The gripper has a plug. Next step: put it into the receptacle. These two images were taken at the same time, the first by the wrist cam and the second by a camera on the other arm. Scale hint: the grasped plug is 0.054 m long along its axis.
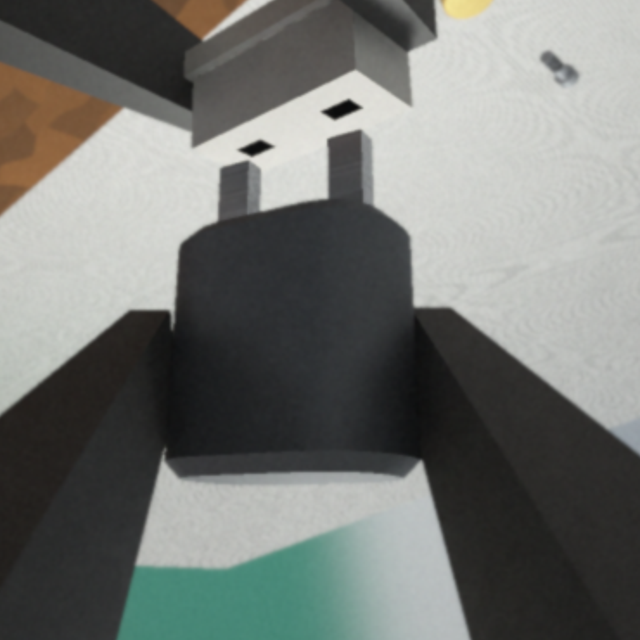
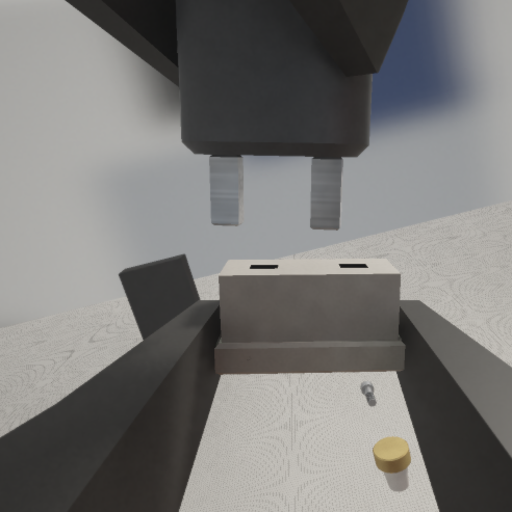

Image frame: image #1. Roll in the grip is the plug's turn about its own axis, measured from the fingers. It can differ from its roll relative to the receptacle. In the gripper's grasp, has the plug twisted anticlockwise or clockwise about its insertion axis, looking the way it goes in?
Anticlockwise

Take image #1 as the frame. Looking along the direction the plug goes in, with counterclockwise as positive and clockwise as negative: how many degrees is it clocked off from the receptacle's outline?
-10°

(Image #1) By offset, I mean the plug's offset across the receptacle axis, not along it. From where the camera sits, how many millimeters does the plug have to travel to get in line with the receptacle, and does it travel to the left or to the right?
0.8 mm, to the right

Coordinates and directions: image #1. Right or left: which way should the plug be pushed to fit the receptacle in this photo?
It should be pushed to the right.

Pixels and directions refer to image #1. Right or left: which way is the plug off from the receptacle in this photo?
It's off to the left.

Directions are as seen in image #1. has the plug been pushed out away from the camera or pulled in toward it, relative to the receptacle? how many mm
pulled in toward the camera, 12.5 mm

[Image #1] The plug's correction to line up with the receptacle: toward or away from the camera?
Away

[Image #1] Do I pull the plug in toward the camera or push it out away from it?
Push it out away from the camera, 12.5 mm.
